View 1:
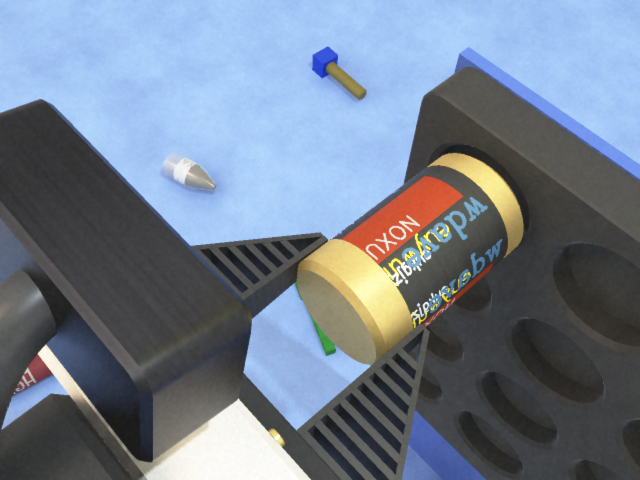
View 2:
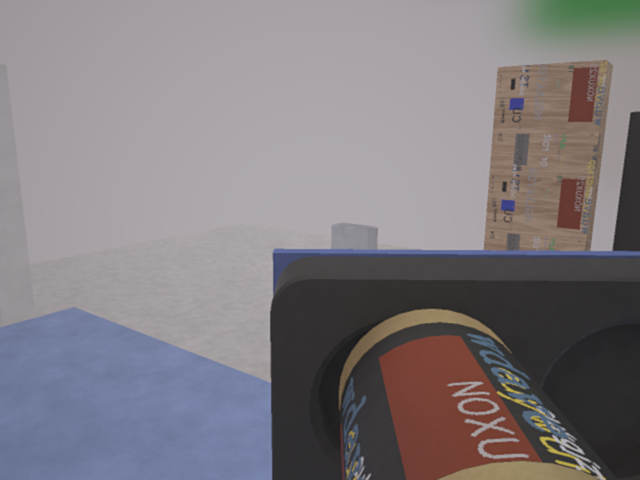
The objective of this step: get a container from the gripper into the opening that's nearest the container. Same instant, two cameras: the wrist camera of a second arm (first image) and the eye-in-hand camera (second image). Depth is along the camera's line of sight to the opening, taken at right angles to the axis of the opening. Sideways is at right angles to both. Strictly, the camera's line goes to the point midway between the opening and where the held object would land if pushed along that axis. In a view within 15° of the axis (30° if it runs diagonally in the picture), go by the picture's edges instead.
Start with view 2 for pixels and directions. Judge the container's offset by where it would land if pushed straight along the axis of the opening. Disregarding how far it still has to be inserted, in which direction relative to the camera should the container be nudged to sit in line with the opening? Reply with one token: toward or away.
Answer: away

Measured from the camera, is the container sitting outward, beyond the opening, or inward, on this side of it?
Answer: Inward

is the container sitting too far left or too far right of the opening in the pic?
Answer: too far right

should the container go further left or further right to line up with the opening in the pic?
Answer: further left
